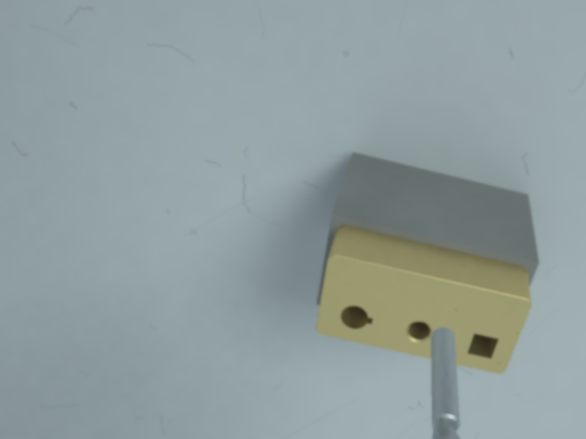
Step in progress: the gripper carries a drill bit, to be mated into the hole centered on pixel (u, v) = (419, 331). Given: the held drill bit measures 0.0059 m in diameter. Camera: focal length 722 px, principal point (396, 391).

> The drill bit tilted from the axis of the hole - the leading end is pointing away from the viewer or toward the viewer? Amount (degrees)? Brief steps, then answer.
Leading end at (442, 336)
30 mm back along its center line: (445, 415)
If it were straight, that would be at (439, 415)
The difference has a component of 0.3 px toward the viewer
At about 3.55 px/mm, that's 0.3 / 3.55 = 0.1 mm
Its tail end leans asin(0.1 / 30) = 0° that way
So: 0°
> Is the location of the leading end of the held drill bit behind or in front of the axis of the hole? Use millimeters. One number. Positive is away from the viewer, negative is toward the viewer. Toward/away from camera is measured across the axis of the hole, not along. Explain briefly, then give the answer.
Leading end at (442, 336), hole at (419, 331)
Gap along the axis ≈ 44.9 mm
Pushed straight in, it lands at (446, 249)
Its miss has a component of 84.1 px toward the viewer
Scale that way ≈ 2.81 px/mm
Offset = 84.1 / 2.81 = 29.9 mm
So: -29.9
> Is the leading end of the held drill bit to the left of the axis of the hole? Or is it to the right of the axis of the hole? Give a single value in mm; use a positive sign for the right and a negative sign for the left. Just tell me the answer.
6.6
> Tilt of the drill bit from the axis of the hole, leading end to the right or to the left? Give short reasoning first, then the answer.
Leading end at (442, 336)
30 mm back along its center line: (445, 415)
If it were straight, that would be at (439, 415)
The difference has a component of 6.6 px to the right
At about 4.69 px/mm, that's 6.6 / 4.69 = 1.4 mm
Its tail end leans asin(1.4 / 30) = 3° that way, so its leading end points to the left
So: Left
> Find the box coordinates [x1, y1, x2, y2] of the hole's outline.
[408, 322, 430, 340]
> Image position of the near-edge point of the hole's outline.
(419, 322)
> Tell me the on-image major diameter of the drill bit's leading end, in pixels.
19
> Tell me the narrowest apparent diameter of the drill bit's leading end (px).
16
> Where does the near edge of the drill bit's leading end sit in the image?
(443, 328)
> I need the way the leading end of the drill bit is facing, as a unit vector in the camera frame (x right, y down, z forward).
[0.03, -0.63, 0.78]
